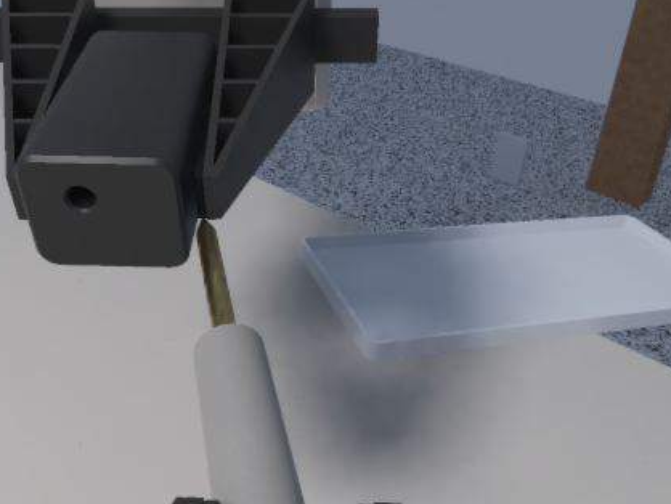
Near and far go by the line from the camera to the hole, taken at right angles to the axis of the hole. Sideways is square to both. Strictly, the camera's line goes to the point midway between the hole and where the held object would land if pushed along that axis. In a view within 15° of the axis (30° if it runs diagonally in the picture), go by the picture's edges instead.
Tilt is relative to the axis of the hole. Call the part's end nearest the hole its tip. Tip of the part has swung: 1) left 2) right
1
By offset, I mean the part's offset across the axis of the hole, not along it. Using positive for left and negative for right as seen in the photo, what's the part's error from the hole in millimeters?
-22.8 mm
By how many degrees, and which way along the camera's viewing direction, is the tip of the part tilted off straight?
12° away from the camera
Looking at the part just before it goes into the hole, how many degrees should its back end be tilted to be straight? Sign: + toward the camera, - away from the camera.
-12°
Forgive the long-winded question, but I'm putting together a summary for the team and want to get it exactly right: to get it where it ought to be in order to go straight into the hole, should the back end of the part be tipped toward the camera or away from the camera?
Away
